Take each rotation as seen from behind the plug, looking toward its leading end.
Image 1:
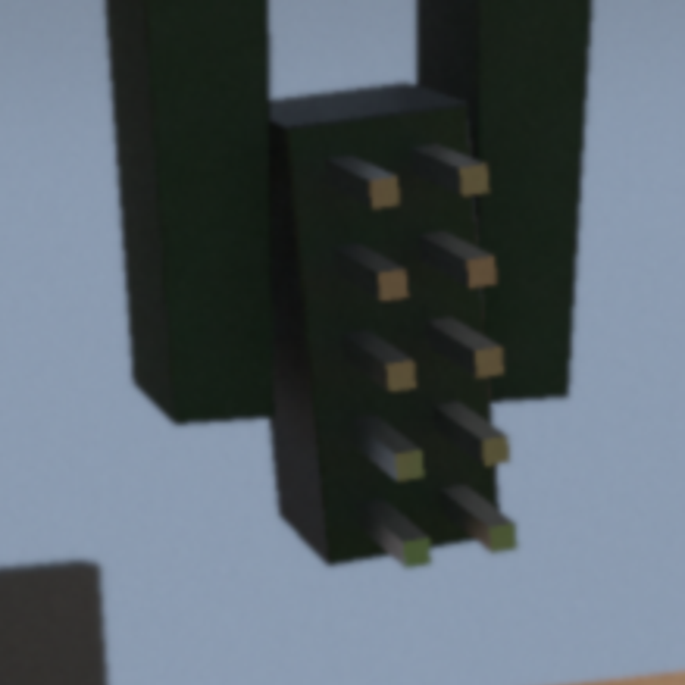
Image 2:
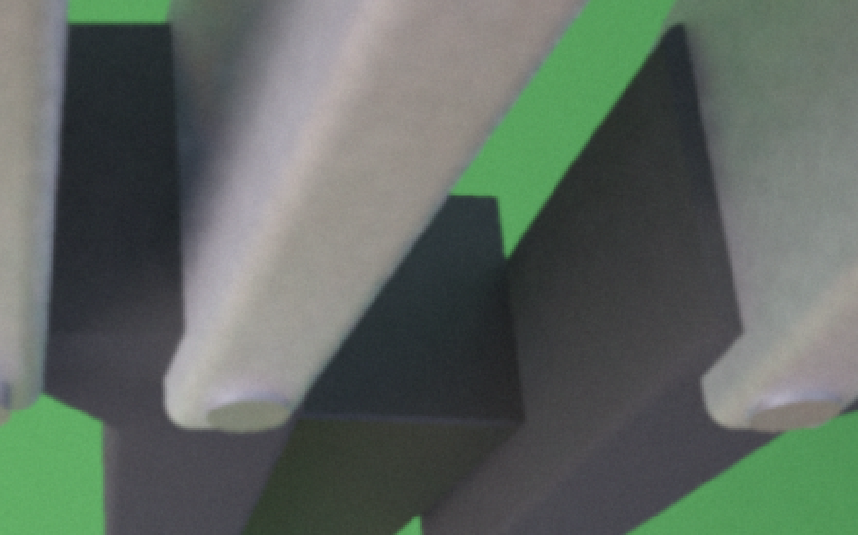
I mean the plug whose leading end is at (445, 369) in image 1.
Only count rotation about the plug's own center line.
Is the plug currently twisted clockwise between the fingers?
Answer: yes
